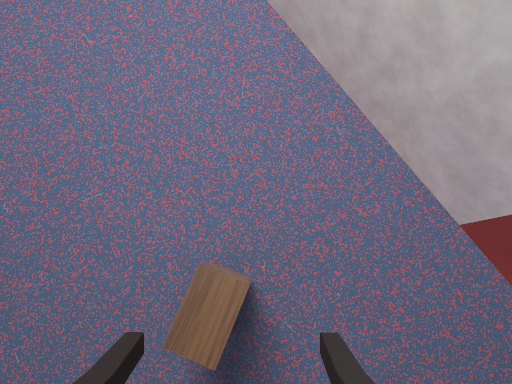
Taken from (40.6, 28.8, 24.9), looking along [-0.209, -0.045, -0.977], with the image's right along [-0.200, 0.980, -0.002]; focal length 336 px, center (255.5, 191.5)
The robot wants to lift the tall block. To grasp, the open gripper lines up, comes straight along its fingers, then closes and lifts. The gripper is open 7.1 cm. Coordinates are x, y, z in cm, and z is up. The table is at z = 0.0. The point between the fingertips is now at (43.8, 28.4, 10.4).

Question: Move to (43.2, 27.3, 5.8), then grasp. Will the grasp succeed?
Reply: Yes

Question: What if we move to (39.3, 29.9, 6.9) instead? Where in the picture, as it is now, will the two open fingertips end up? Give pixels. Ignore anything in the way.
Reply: (214, 244) and (348, 244)

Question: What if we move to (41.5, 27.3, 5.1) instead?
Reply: (165, 276) and (289, 276)

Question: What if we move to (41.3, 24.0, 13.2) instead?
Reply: (12, 256) and (219, 256)

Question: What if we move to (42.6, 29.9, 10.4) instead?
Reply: (186, 318) and (359, 318)

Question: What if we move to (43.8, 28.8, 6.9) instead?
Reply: (173, 329) and (313, 329)

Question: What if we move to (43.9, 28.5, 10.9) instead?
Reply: (141, 348) and (323, 348)
